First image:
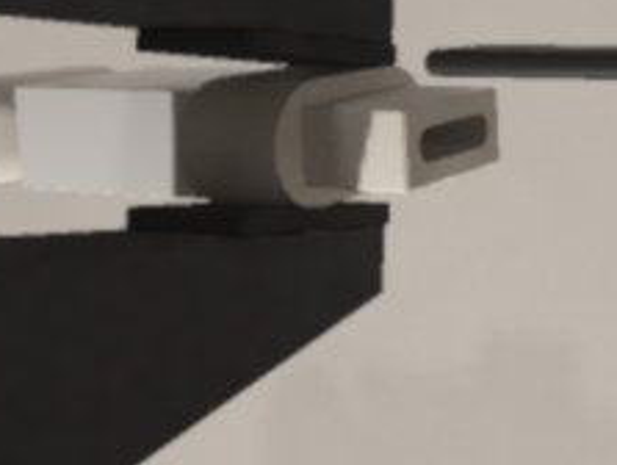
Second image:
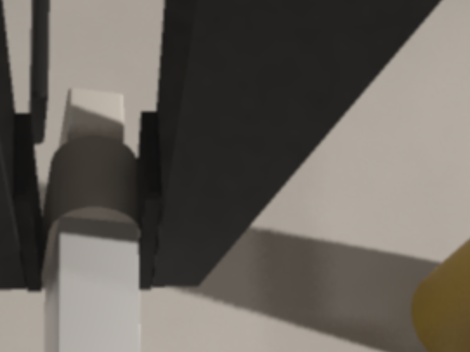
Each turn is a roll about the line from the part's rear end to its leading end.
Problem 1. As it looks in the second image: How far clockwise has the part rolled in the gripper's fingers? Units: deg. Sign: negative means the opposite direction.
9
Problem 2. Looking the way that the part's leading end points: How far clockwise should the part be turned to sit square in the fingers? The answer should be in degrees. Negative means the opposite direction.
-9
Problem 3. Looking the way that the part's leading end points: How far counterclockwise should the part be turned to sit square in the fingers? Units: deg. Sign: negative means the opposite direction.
9
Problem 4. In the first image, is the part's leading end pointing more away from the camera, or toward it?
Toward
